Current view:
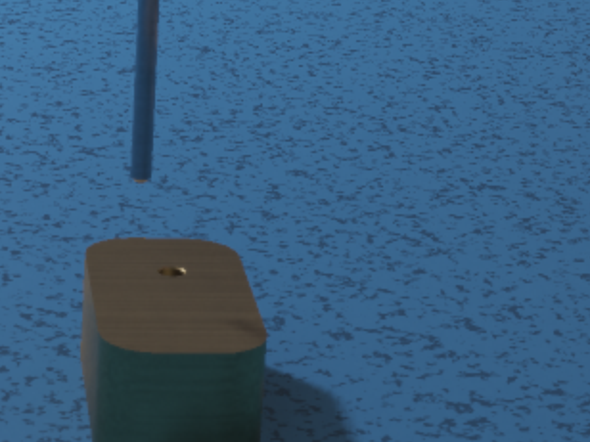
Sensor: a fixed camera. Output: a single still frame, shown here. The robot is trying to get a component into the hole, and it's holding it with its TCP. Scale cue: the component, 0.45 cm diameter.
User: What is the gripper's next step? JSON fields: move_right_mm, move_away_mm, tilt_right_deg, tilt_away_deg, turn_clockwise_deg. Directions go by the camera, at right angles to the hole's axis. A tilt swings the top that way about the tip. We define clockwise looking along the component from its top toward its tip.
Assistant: {"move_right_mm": 7.6, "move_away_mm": 7.3, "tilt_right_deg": 0, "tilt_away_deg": 0, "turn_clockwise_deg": 0}
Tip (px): (140, 180)
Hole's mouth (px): (171, 271)
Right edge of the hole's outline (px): (184, 271)
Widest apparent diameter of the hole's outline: 26 px
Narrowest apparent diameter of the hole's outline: 8 px
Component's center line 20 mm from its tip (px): (144, 88)
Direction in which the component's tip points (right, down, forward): [-0.06, 0.97, 0.23]
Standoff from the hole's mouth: 22.4 mm
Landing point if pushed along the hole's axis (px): (135, 281)
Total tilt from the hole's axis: 1 degree
